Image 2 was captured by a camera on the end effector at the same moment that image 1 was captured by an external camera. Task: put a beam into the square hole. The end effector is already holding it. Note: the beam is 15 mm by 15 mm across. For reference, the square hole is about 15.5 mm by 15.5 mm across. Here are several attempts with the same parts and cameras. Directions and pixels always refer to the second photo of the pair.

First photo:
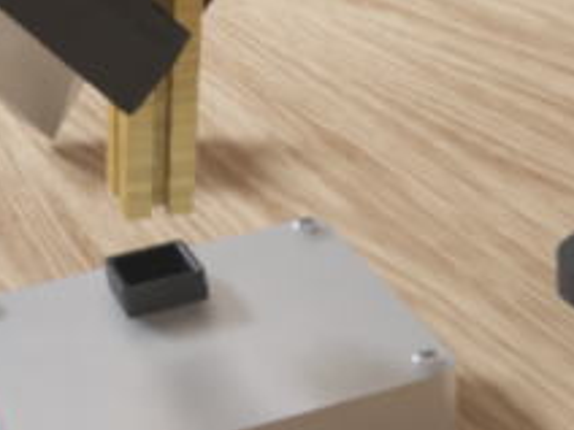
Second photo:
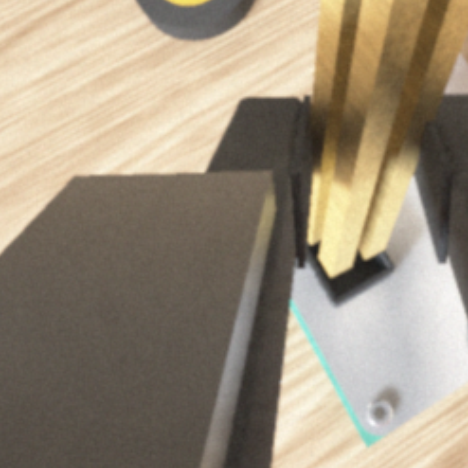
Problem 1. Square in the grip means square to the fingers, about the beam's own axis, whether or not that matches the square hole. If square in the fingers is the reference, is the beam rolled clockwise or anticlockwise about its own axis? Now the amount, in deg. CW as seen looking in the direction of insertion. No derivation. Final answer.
30° anticlockwise
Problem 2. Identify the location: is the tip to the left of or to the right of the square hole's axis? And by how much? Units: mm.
1.2 mm left
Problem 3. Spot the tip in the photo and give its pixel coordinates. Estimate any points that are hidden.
[342, 237]
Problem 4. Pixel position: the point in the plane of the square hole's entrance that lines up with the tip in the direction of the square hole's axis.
[342, 251]
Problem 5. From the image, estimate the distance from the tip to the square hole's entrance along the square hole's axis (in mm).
15.0

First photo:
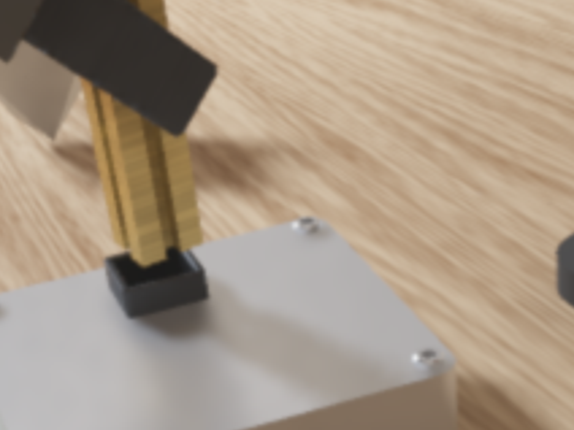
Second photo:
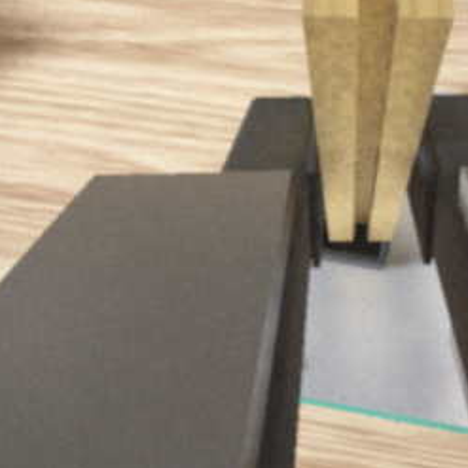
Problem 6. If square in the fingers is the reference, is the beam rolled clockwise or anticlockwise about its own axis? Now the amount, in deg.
2° clockwise
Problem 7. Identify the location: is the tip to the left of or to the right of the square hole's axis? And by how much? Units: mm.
1.4 mm right
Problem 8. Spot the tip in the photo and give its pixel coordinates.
[360, 211]
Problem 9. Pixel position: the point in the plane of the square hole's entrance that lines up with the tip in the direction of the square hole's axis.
[360, 217]
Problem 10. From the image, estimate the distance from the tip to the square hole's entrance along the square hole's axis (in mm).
5.1

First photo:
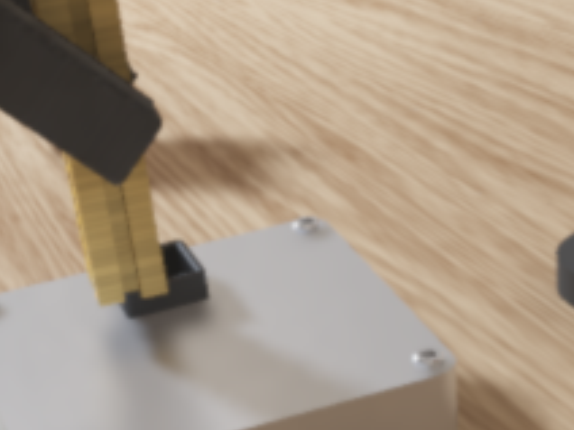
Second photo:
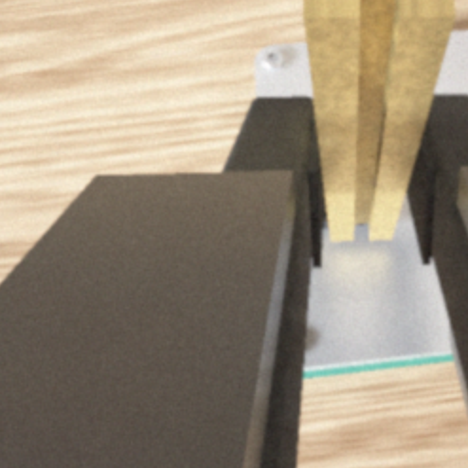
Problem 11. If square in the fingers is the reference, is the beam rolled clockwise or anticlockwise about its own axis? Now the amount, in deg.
0°
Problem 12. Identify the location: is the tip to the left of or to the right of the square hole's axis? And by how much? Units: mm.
7.8 mm right
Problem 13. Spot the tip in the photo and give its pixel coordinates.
[360, 211]
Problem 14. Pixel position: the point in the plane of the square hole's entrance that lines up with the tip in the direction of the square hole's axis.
[360, 211]
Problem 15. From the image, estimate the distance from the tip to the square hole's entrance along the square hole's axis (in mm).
0.2
